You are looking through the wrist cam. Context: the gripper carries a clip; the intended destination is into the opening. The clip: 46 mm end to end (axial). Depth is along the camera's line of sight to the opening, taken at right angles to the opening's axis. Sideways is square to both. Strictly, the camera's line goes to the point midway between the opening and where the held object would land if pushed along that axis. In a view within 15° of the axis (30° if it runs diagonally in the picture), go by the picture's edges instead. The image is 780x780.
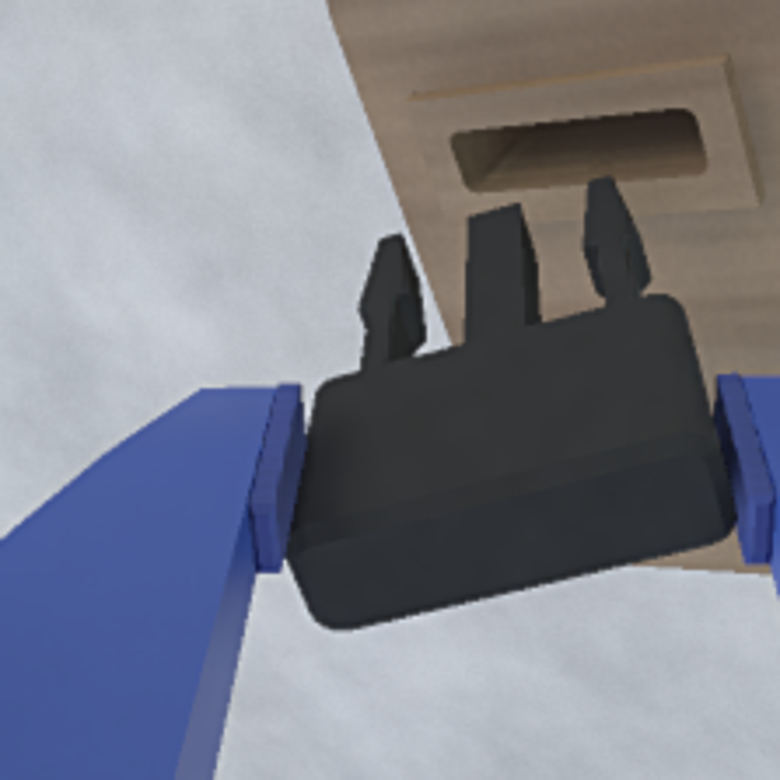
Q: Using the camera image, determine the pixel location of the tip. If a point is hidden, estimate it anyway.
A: [502, 234]
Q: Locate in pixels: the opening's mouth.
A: [573, 152]
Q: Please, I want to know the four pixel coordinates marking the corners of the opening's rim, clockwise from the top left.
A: [446, 132], [693, 106], [712, 174], [467, 194]
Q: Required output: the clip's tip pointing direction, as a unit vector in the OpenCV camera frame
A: [0.02, -0.44, 0.90]
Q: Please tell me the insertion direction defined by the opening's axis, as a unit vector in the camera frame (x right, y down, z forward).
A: [0.44, -0.52, 0.73]
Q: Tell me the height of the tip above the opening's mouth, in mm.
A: 8
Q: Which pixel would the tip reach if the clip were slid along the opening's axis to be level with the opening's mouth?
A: [537, 193]
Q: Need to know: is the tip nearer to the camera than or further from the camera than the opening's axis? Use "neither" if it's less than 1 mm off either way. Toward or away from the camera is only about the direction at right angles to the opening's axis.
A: Further
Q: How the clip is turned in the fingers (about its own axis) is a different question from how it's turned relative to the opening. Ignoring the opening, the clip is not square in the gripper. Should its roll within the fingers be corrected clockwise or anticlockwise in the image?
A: Clockwise
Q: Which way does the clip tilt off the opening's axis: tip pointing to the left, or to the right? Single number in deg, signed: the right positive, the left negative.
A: -16
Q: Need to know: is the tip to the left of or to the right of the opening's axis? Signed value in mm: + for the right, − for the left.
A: 0
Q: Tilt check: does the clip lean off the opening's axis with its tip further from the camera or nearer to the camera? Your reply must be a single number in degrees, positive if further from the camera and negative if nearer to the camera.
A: 22
